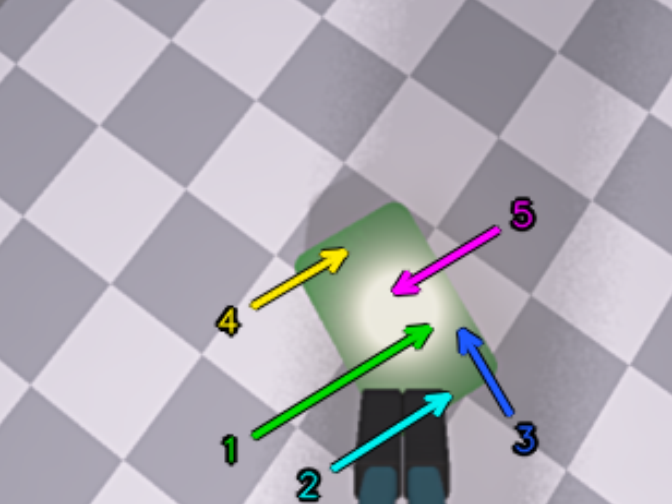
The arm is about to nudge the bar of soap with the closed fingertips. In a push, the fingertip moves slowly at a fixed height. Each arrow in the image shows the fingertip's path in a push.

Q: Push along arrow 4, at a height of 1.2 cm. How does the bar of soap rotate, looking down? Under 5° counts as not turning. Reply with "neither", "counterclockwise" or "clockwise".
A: clockwise
